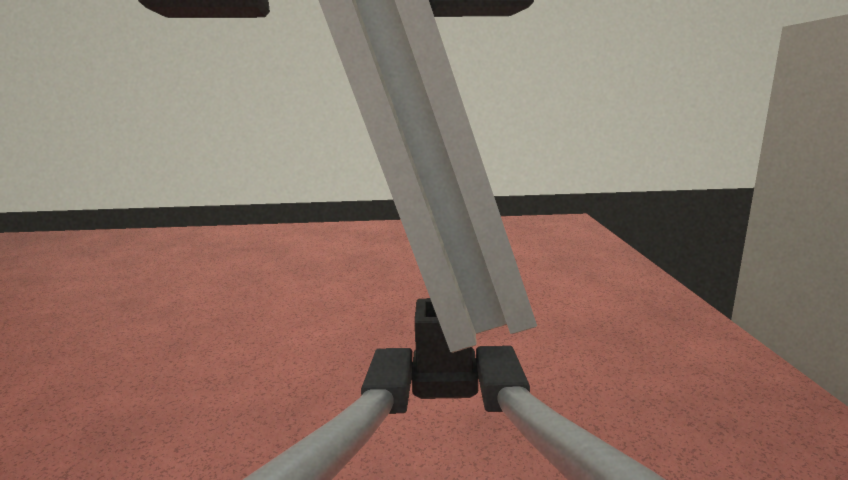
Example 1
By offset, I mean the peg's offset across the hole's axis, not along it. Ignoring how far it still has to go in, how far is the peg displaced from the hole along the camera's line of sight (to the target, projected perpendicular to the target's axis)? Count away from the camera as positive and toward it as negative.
-69 mm

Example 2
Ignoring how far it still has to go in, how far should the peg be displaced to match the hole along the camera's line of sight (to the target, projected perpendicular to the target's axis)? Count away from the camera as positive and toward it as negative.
+69 mm

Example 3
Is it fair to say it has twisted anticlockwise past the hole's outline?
No

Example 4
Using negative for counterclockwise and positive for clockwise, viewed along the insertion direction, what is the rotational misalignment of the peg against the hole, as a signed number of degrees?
+2°

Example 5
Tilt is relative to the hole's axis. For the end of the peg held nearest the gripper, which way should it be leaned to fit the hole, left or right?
right

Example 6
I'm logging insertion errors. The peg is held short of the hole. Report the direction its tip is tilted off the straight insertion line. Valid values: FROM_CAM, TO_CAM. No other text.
TO_CAM

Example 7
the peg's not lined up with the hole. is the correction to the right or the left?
to the left

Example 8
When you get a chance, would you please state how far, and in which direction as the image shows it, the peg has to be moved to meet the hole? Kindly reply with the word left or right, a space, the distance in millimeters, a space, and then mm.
left 8 mm
